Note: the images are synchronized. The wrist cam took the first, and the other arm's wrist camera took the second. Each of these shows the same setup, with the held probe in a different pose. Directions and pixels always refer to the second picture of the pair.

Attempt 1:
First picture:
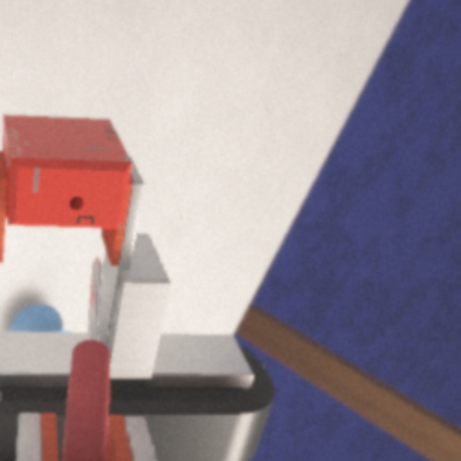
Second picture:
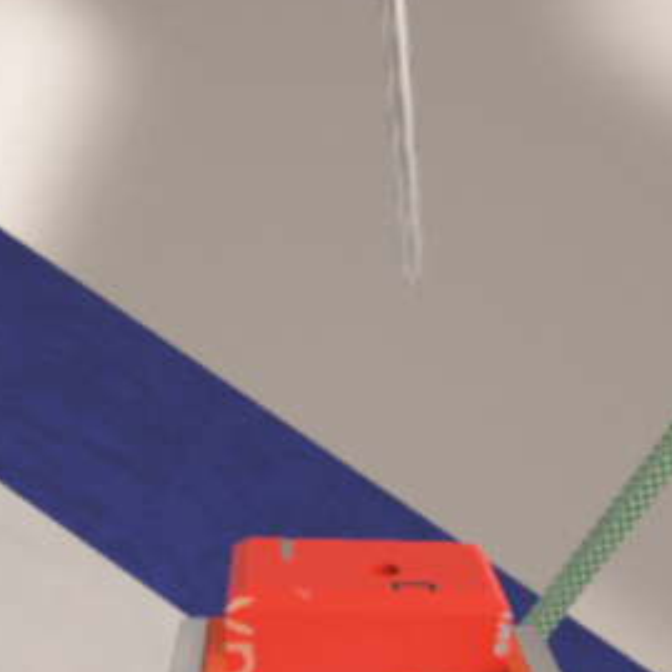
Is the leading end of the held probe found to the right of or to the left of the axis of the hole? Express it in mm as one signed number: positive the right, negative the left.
1.1
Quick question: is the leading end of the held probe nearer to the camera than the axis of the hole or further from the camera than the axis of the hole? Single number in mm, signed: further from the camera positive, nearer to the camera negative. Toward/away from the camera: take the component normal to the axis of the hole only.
-0.2
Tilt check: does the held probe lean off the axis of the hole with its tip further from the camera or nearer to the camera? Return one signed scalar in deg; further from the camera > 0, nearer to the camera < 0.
8.3
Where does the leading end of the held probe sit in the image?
(415,301)

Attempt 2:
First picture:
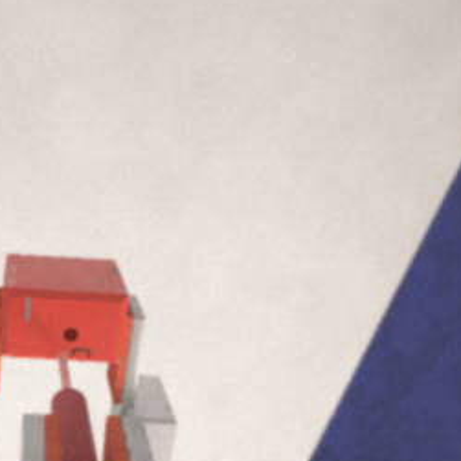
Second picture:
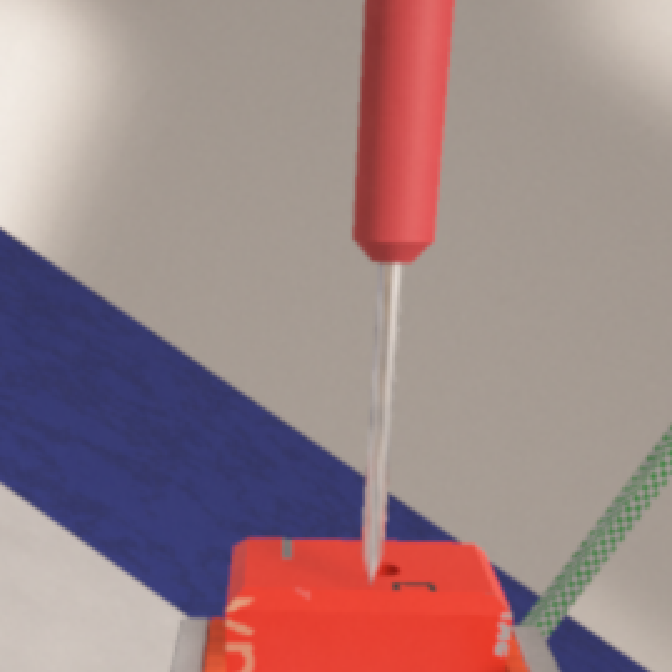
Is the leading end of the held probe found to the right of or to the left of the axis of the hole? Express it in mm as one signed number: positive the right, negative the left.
-1.4
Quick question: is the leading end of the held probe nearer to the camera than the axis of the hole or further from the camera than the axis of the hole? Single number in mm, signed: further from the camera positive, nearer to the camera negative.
-4.8
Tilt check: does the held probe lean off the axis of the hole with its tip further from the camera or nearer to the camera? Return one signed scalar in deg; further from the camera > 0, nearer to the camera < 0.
-2.9
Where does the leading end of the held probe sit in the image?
(369,584)

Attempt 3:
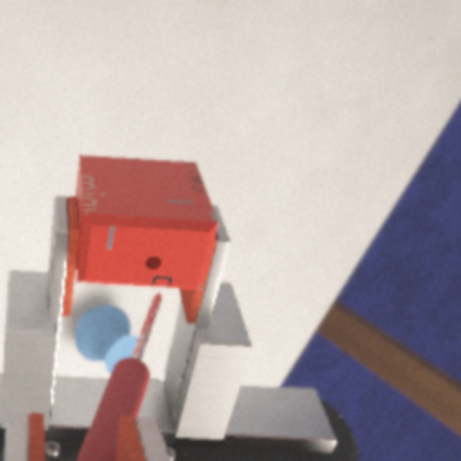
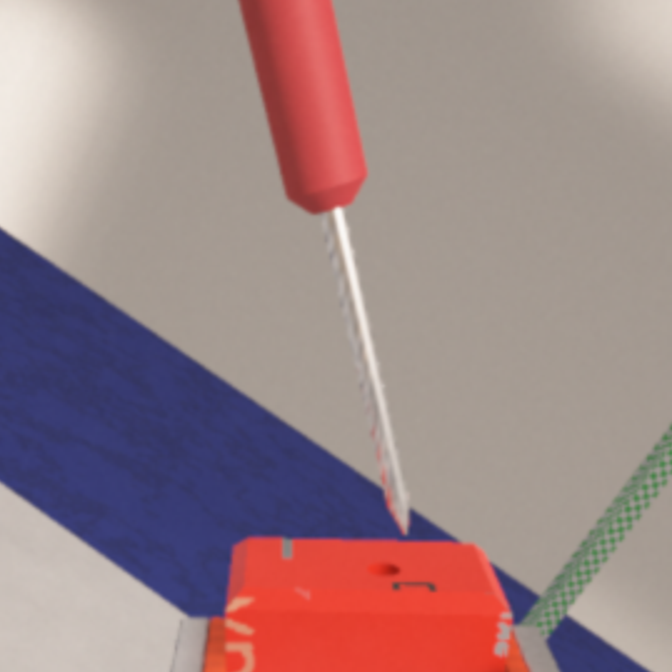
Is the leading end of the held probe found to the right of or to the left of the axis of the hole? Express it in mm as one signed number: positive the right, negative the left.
2.1
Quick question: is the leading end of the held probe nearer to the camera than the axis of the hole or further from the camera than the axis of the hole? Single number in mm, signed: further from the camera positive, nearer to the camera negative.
-4.0
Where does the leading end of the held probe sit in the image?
(405,534)

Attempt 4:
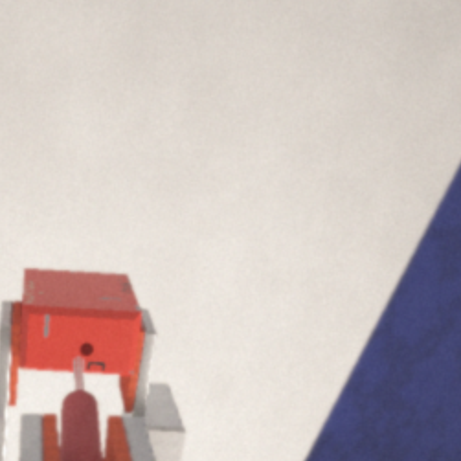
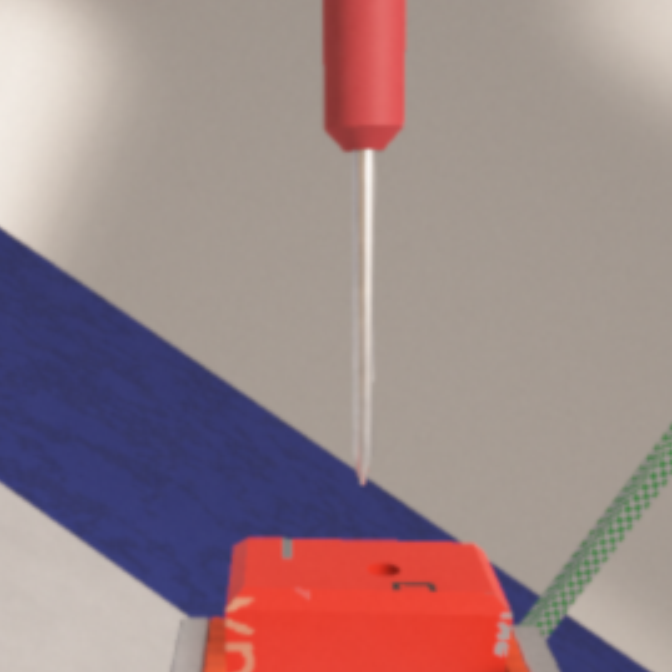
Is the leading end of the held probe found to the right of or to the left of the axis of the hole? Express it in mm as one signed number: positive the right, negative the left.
-3.0
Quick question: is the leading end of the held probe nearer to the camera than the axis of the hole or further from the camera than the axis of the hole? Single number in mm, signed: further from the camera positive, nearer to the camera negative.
1.4
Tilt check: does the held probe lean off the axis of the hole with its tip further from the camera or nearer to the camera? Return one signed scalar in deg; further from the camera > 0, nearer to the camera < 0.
-4.5
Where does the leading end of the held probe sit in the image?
(362,484)
